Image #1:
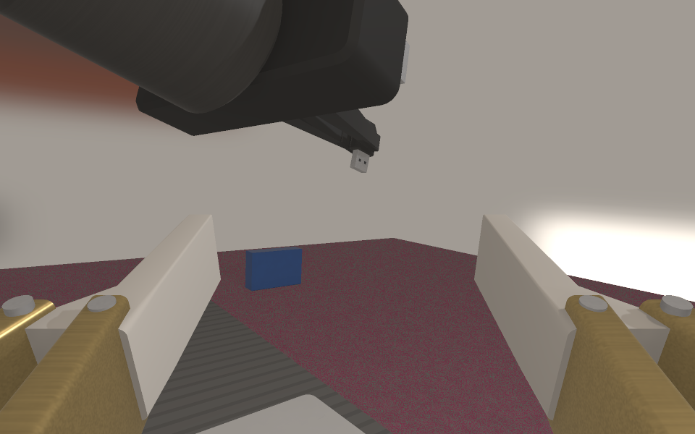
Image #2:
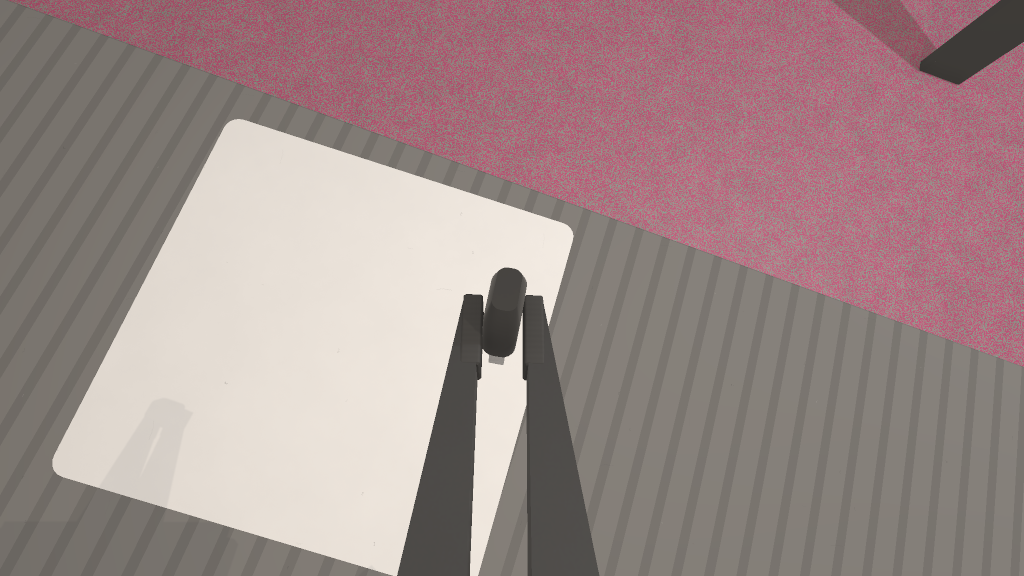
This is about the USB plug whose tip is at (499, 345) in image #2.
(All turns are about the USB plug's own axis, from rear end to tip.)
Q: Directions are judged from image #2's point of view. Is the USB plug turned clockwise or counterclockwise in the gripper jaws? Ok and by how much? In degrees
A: Clockwise, 9°
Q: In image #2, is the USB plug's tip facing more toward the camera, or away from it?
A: Away
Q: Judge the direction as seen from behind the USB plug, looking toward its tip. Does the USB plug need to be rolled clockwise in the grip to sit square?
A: No
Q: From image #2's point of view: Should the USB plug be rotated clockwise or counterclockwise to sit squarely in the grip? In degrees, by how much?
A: Counterclockwise, 9°
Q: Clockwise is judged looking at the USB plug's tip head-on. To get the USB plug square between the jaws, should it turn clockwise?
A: Yes
